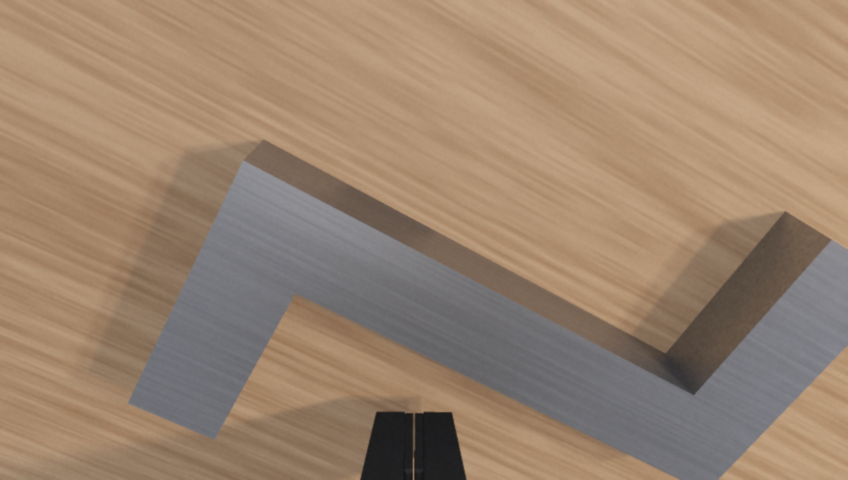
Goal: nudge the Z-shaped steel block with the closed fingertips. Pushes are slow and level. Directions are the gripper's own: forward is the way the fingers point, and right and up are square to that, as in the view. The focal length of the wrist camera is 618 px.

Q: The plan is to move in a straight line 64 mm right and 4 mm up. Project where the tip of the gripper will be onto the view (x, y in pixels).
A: (715, 427)

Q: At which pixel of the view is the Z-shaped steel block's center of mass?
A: (497, 326)

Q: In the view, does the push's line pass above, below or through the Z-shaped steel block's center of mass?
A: Below it

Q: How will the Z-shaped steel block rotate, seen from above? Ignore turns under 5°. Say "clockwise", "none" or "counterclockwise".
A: counterclockwise
